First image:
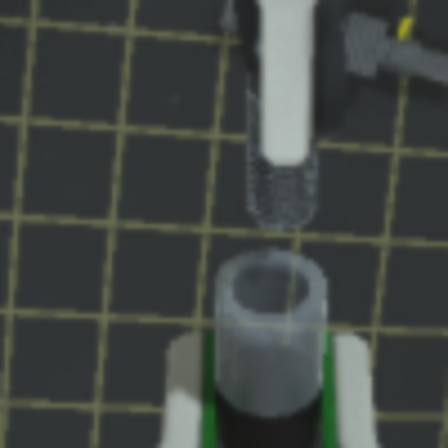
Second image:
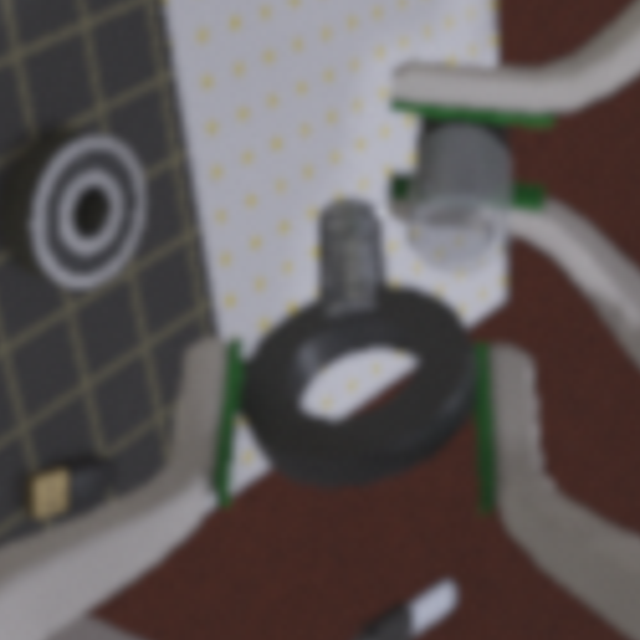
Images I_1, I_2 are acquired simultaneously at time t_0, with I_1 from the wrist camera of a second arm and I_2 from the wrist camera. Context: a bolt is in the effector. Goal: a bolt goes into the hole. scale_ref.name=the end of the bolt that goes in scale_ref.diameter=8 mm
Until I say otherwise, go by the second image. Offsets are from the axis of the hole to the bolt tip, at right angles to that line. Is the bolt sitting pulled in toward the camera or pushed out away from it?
Pulled in toward the camera, 1 mm.
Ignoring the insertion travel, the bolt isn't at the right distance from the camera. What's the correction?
Move it farther from the camera.
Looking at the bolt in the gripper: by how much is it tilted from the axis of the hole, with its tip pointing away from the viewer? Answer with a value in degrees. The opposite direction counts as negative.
0
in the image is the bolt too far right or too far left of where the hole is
too far left
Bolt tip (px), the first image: [282, 206]
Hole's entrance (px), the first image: [270, 286]
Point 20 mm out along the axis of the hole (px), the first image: [273, 136]
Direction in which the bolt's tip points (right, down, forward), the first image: [0.00, 0.70, 0.72]
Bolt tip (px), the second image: [349, 221]
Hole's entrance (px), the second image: [457, 234]
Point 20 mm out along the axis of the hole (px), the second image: [451, 348]
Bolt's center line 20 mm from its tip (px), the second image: [356, 337]
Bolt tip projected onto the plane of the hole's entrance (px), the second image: [350, 218]
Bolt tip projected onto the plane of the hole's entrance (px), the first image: [282, 209]
